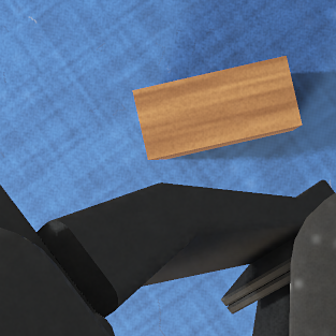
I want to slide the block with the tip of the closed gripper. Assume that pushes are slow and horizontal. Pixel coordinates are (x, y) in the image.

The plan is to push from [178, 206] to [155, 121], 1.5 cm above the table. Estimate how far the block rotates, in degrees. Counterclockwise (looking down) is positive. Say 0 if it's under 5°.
-41
